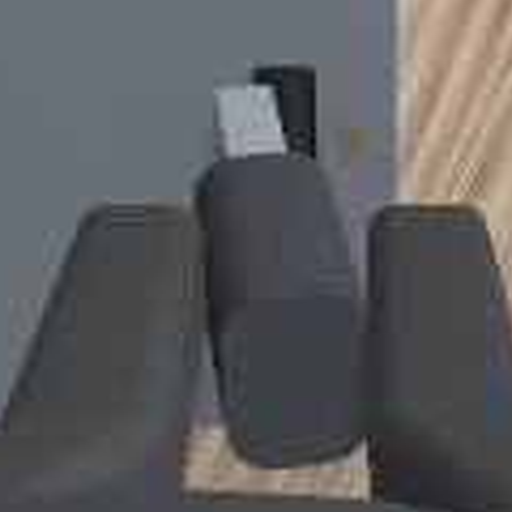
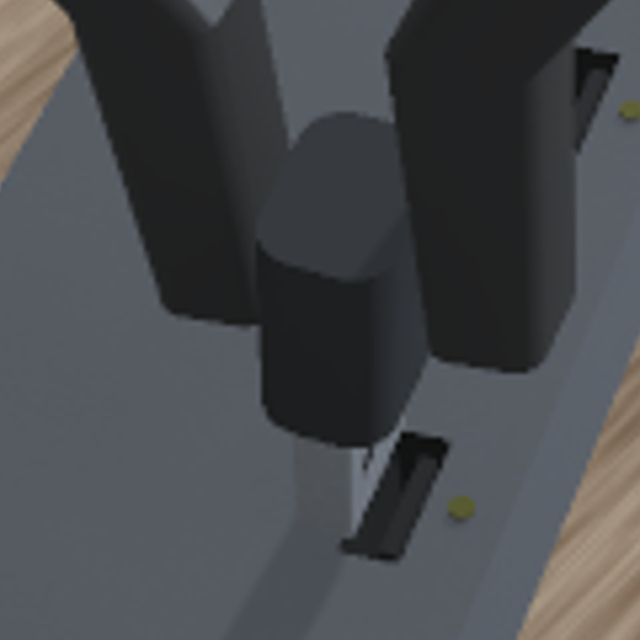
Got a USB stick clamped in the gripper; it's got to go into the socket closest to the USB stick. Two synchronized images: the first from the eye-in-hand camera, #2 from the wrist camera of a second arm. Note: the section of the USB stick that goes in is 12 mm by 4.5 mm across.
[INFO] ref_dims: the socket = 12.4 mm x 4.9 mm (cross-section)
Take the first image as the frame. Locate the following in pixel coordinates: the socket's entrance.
(286, 135)

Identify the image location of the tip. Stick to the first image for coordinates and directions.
(245, 152)

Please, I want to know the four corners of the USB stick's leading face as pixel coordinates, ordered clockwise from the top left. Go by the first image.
(212, 87), (270, 83), (277, 214), (221, 219)

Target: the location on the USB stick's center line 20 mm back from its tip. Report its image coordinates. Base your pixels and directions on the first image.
(277, 295)

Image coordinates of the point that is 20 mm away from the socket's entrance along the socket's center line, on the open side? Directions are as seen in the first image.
(290, 278)

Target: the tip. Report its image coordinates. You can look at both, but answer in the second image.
(350, 473)

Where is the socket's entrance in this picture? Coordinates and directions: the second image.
(395, 495)

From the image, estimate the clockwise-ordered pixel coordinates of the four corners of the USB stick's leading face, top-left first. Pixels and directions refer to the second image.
(350, 406), (406, 422), (351, 541), (294, 524)

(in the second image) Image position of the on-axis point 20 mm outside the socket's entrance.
(365, 317)

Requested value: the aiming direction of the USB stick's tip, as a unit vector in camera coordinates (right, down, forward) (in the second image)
[-0.08, 0.56, 0.83]

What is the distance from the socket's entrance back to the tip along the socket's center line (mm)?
2

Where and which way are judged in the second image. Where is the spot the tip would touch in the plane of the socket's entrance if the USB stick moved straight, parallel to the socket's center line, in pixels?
(354, 489)

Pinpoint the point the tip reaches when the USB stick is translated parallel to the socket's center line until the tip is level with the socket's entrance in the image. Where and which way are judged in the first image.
(245, 139)

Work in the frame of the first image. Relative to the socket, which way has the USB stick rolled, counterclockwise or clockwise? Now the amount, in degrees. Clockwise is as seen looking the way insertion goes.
0°

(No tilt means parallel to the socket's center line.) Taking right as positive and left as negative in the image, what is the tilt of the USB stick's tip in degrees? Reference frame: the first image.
-7°

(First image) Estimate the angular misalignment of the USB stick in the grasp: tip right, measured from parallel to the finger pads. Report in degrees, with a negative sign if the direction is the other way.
-9

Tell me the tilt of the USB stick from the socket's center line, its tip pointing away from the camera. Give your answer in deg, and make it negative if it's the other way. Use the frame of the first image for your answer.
1

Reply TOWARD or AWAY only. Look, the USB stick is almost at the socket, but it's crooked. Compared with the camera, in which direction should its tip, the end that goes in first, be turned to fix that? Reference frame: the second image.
TOWARD

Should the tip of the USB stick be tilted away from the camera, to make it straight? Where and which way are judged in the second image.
No

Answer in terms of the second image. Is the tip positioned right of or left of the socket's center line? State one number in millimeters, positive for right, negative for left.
-3

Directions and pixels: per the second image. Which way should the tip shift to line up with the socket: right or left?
Right
